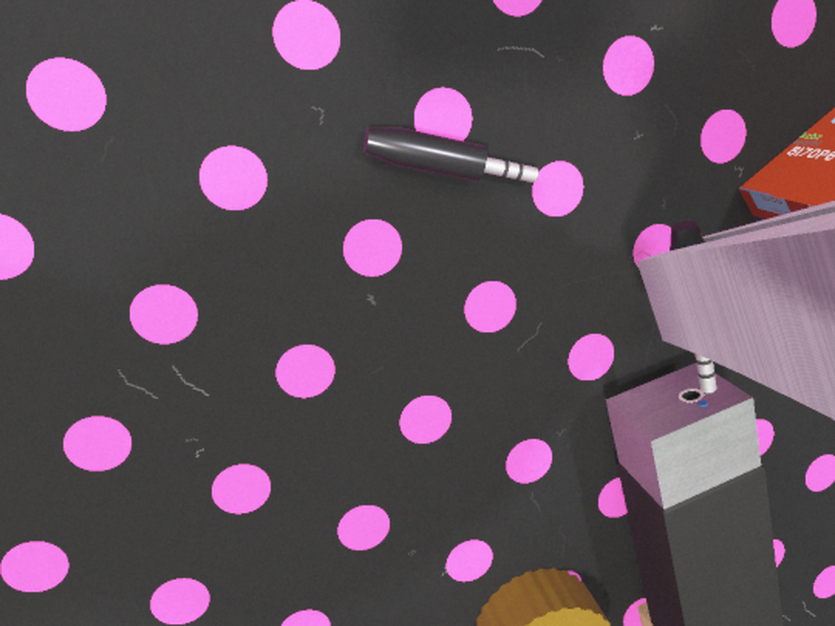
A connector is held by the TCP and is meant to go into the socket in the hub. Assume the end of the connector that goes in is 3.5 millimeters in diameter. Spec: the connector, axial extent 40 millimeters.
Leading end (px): x=708, y=390
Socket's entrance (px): x=691, y=395
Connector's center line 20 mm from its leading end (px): x=697, y=311
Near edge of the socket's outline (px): x=691, y=400
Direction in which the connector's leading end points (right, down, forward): [0.25, 0.90, 0.36]
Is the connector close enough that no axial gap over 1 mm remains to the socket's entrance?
No
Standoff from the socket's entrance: 8.2 mm
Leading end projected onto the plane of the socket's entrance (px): x=713, y=420
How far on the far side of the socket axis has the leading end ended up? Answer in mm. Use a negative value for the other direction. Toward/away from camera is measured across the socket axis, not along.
-11.3
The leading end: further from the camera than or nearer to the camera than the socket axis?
Nearer
